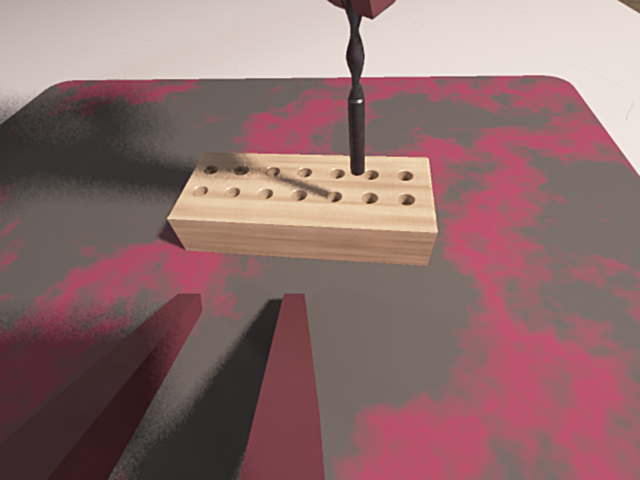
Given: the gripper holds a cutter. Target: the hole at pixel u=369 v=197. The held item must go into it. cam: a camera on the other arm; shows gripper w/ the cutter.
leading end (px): [357, 172]
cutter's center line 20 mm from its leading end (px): [356, 121]
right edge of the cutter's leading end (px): [363, 172]
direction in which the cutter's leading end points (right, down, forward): [0.10, 0.64, 0.76]
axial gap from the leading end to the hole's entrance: 16.4 mm
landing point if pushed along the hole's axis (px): [356, 204]
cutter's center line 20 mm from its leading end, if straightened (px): [358, 121]
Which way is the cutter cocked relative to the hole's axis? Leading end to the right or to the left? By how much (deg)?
2 degrees right
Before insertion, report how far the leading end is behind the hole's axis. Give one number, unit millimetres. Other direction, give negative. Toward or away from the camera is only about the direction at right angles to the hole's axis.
-4.3
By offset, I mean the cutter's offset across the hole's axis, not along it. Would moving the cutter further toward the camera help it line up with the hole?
No
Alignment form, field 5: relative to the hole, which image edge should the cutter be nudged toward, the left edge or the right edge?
Right edge
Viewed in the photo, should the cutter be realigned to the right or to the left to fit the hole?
Right
